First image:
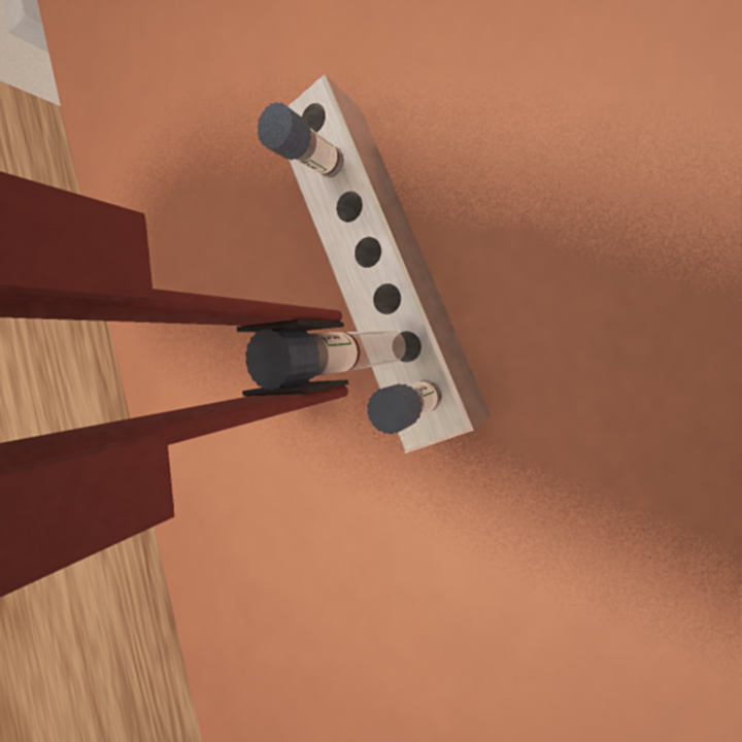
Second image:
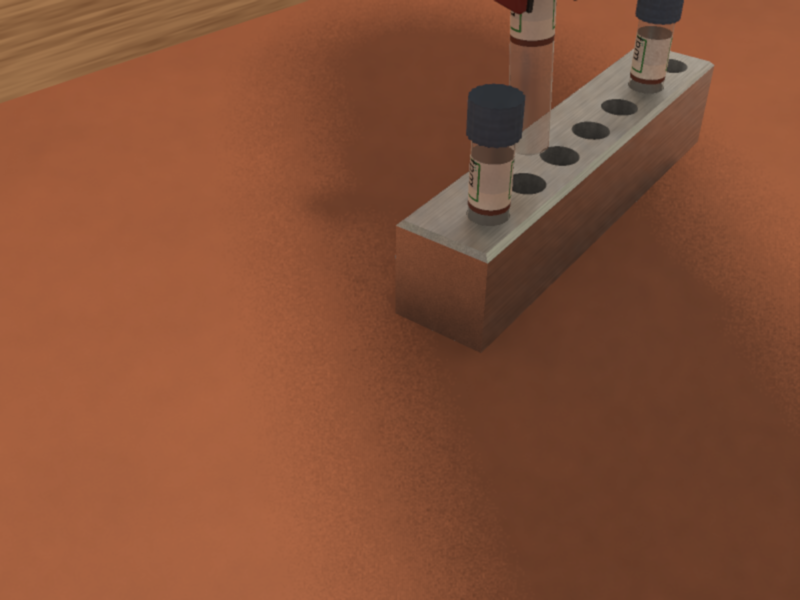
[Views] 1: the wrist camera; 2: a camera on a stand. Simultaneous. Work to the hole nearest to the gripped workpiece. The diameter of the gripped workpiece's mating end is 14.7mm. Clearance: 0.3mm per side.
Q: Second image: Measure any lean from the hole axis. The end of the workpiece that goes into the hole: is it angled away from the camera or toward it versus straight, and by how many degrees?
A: Toward the camera, 2°

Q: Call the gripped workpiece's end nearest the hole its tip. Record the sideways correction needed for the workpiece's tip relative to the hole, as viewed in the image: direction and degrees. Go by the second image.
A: Left, 3°

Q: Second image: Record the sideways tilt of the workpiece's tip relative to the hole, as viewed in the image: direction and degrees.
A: Right, 3°

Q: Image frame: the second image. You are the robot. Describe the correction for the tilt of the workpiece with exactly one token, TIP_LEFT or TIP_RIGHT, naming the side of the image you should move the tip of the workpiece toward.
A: TIP_LEFT

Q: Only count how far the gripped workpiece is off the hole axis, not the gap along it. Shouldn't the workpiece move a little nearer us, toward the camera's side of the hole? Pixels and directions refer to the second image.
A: Yes

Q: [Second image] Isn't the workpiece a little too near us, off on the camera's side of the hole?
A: No

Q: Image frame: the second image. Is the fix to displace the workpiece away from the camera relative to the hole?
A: No
